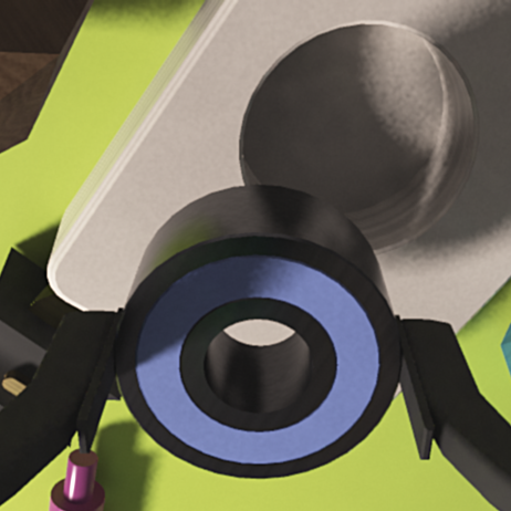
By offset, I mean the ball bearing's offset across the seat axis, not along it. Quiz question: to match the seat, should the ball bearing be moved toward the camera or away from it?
Toward it
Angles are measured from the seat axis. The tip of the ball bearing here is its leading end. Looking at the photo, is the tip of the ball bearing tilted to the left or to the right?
To the right.
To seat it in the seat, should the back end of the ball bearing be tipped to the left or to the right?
right
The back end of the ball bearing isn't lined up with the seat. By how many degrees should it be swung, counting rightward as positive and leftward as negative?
+5°
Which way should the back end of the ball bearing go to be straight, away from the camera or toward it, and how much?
Away from the camera, 5 degrees.
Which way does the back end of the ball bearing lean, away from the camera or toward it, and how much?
Toward the camera, 5 degrees.
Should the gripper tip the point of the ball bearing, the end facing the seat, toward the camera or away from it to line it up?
Toward the camera
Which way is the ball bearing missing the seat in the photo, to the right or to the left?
It's missing it to the left.
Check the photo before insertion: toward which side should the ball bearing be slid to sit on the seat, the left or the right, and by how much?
The right, 21.9 mm
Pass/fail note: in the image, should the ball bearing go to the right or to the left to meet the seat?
To the right
